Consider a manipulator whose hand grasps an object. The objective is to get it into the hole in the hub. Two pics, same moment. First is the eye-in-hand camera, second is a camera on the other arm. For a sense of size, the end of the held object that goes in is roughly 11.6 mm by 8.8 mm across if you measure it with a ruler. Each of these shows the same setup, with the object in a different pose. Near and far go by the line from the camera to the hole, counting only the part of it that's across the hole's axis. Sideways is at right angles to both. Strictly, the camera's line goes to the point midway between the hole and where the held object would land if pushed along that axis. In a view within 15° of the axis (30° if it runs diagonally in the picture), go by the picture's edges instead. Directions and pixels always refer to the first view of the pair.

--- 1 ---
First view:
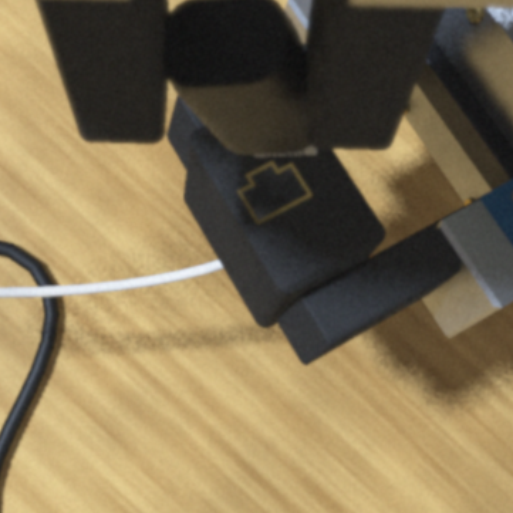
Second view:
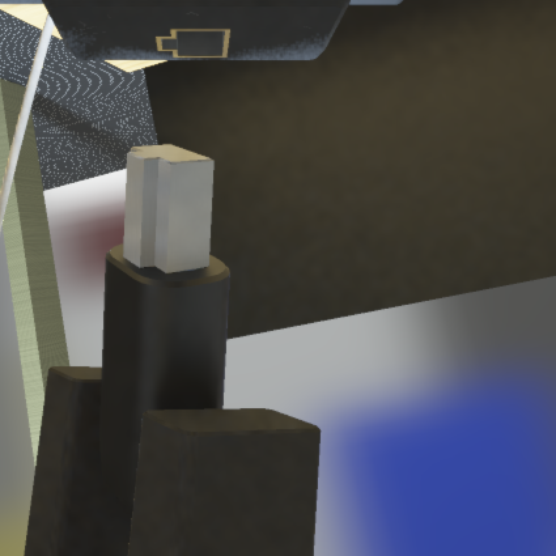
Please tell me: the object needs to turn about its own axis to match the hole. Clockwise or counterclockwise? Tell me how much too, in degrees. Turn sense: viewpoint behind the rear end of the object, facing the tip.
Counterclockwise, 32.0°
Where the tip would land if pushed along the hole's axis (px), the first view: (273, 172)
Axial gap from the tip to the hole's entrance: 16.4 mm

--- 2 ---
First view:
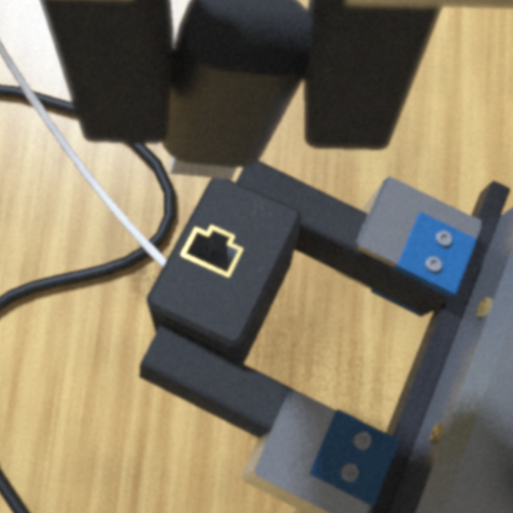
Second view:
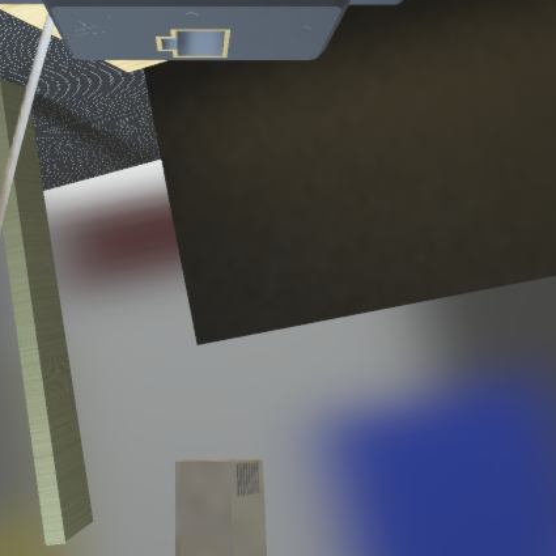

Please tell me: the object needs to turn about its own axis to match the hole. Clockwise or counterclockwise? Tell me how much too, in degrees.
Clockwise, 24.0°
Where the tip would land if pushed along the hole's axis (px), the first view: (207, 261)
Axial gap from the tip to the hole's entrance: 55.5 mm

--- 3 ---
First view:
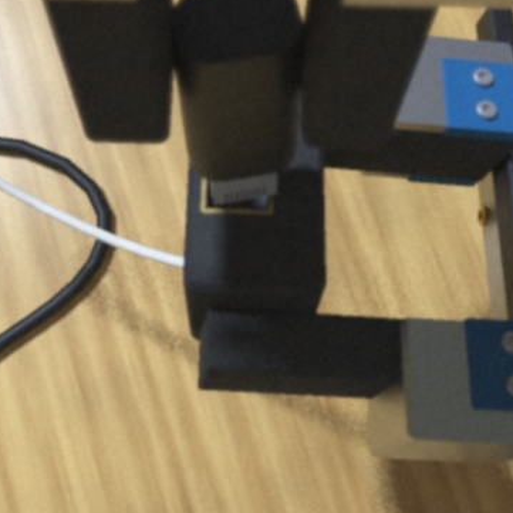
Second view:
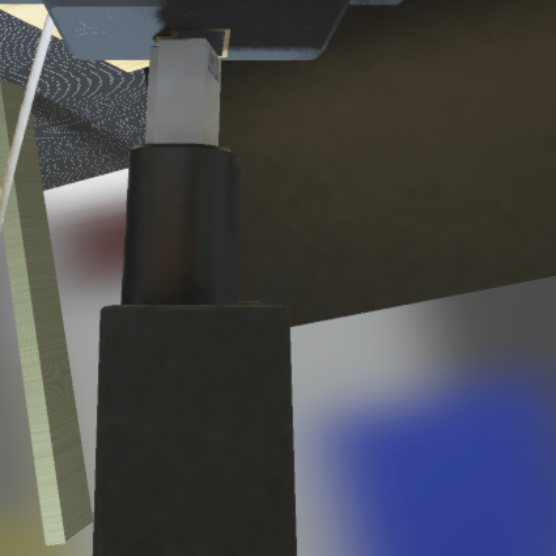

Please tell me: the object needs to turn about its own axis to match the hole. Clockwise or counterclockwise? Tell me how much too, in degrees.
Clockwise, 11.8°
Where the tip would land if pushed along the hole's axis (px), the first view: (242, 186)
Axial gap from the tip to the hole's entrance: 1.1 mm

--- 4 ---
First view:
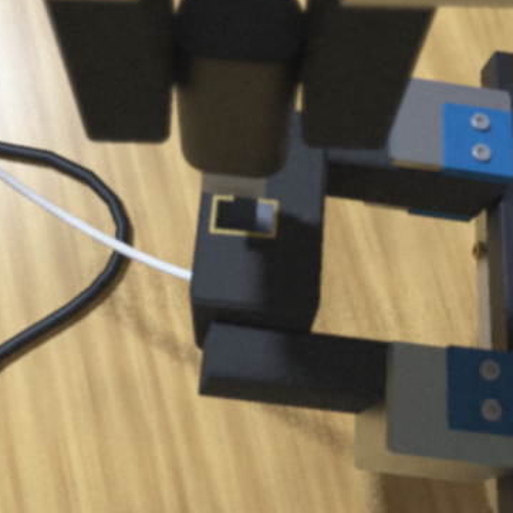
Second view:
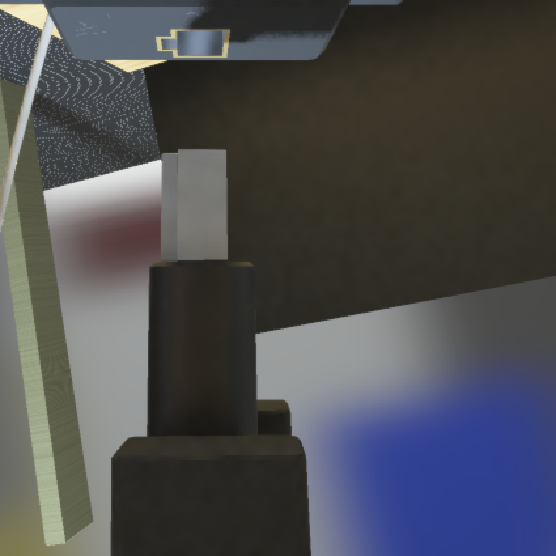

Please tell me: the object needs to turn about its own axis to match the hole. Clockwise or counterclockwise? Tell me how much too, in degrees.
Counterclockwise, 1.6°
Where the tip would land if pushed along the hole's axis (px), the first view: (233, 215)
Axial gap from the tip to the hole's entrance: 16.1 mm

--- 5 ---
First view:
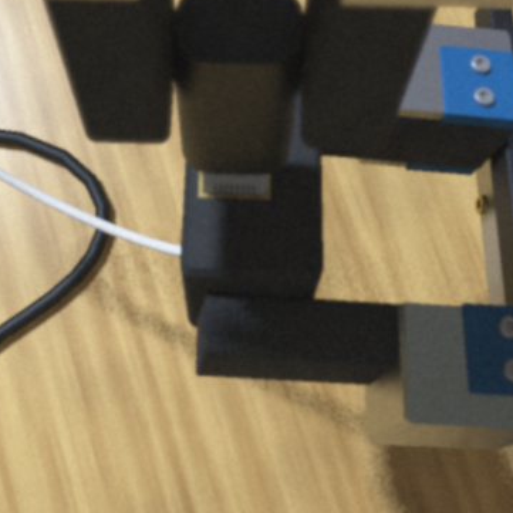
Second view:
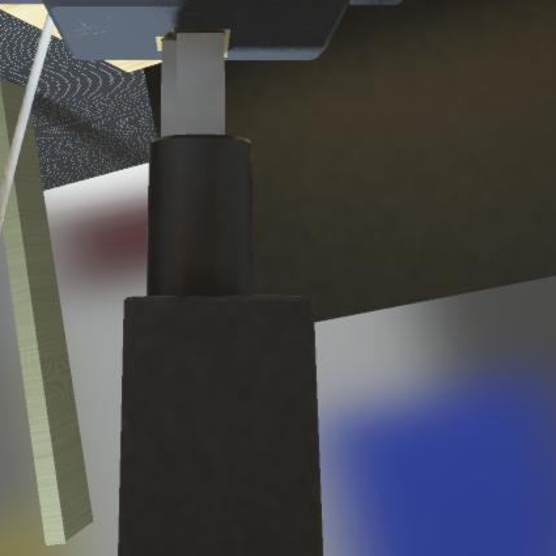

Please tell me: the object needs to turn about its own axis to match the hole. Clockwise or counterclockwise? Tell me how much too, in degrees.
0.0°
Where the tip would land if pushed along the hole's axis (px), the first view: (234, 177)
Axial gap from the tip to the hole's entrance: 0.2 mm

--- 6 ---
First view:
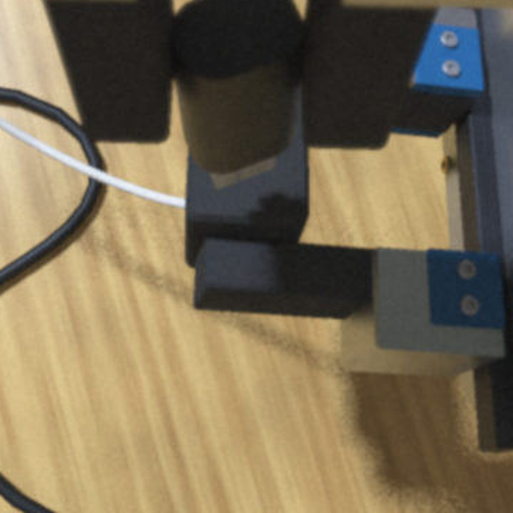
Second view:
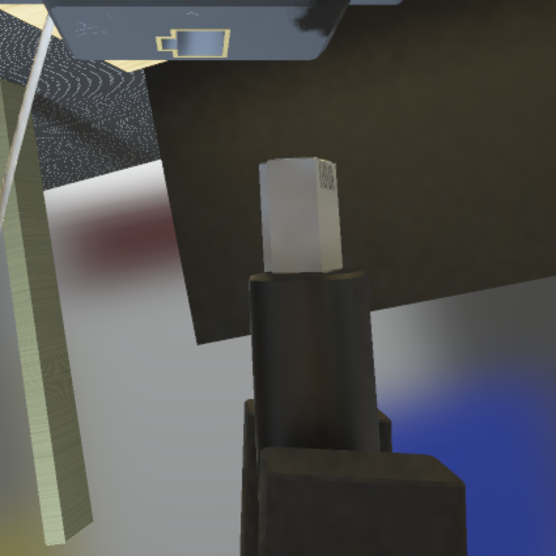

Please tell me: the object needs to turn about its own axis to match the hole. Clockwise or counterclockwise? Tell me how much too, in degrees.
Clockwise, 23.5°
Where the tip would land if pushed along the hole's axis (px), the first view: (234, 197)
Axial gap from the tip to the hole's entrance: 17.4 mm
